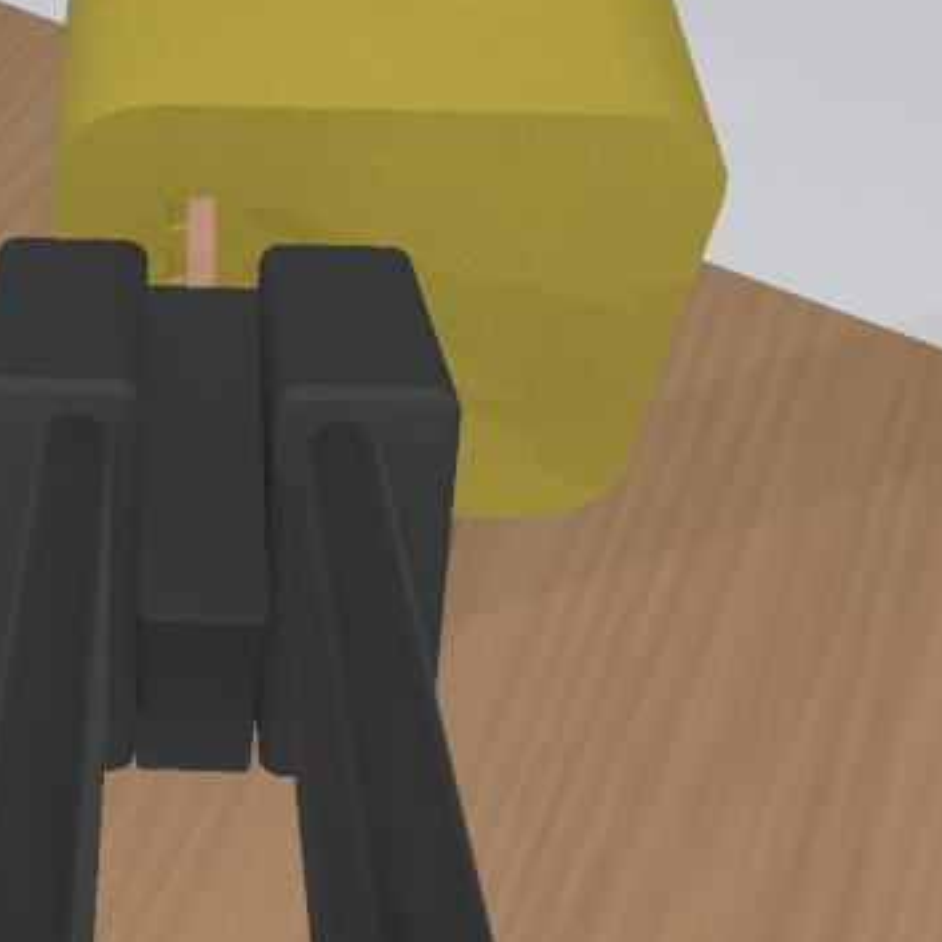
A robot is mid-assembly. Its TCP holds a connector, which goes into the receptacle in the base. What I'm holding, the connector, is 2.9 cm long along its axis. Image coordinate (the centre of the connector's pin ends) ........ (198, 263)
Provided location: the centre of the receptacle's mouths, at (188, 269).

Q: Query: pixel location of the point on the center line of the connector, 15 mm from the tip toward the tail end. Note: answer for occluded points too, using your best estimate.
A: (198, 464)
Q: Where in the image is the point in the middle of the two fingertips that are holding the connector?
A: (198, 414)
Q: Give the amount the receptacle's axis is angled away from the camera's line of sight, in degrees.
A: 49
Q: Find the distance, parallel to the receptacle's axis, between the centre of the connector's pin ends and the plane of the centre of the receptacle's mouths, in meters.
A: 0.0014 m
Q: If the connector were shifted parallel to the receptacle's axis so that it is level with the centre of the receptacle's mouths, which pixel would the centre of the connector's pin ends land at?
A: (198, 246)
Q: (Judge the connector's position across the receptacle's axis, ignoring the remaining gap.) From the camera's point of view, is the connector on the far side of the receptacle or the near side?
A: The near side
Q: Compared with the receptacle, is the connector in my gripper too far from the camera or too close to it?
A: It's too close to the camera.
